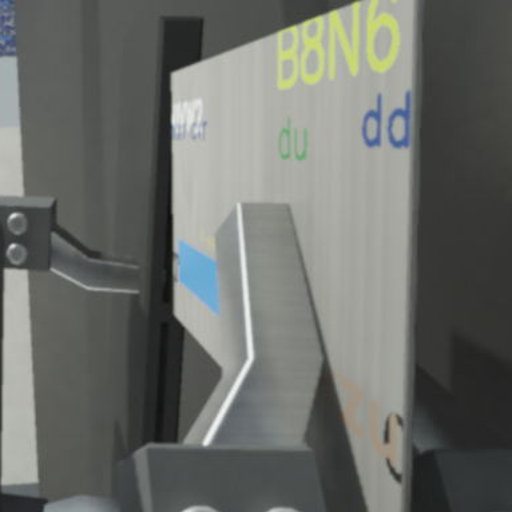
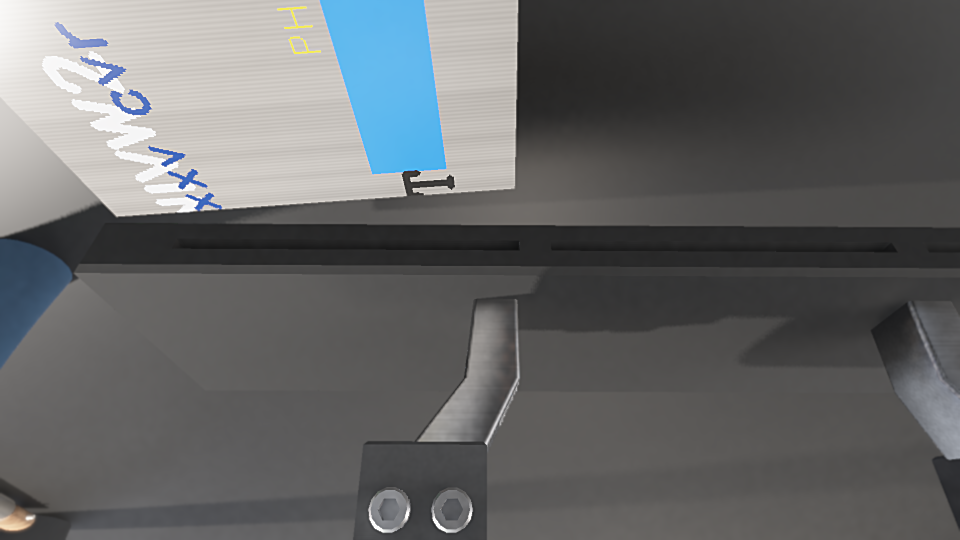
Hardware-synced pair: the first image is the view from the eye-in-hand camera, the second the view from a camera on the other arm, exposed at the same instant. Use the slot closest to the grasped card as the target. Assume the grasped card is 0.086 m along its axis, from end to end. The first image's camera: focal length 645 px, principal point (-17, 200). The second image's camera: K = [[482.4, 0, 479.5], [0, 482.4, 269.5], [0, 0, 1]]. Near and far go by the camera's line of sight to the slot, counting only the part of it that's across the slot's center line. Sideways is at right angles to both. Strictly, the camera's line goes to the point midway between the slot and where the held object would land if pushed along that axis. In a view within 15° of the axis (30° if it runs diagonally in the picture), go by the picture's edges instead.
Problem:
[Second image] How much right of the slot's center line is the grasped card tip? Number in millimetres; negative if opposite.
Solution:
-2.1
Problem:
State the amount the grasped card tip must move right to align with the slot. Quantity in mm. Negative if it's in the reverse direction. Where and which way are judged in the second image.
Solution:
2.1
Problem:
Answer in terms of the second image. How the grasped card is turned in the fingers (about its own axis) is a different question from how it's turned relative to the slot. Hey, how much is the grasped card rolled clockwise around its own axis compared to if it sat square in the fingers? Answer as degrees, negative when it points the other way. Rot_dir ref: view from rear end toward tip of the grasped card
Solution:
-3
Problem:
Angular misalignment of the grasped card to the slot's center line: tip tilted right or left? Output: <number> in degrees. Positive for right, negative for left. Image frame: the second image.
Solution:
3
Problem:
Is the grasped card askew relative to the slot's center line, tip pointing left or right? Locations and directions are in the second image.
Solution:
right
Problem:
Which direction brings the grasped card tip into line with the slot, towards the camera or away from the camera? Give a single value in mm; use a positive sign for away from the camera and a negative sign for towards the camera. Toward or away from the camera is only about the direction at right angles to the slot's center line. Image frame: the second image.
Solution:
2.1
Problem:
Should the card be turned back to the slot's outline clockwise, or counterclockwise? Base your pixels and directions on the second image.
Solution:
clockwise
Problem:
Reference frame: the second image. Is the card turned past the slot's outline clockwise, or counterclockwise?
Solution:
counterclockwise
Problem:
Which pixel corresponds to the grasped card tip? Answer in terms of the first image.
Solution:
(175, 196)
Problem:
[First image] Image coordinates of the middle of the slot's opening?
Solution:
(172, 193)
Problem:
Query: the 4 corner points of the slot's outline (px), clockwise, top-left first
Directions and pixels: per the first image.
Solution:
(174, 78), (183, 78), (170, 302), (162, 301)
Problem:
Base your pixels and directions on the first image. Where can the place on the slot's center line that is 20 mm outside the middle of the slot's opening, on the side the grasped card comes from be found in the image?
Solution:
(197, 206)
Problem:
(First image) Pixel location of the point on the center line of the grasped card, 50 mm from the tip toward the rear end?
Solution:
(260, 228)
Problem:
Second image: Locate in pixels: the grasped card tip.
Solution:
(315, 201)
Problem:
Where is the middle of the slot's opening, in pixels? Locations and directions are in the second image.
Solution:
(347, 244)
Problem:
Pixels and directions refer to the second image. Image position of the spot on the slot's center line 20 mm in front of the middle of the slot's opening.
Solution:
(313, 143)
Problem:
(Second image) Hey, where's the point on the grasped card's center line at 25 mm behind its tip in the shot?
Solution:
(230, 14)
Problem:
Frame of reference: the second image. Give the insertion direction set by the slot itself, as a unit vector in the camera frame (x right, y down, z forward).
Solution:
[-0.01, 0.60, 0.80]
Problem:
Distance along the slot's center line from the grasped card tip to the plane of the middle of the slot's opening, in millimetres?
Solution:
12.4 mm
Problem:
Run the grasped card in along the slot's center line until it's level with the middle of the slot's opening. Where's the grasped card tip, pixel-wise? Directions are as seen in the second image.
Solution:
(337, 257)
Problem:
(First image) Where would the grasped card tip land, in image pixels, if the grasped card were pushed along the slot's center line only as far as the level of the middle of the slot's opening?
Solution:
(161, 188)
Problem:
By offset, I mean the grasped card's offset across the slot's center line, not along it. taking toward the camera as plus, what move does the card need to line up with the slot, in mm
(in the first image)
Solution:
-2.9 mm
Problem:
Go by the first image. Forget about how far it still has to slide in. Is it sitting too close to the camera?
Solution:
Yes
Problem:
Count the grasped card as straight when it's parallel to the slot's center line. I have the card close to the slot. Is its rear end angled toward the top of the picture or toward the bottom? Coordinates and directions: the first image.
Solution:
Top
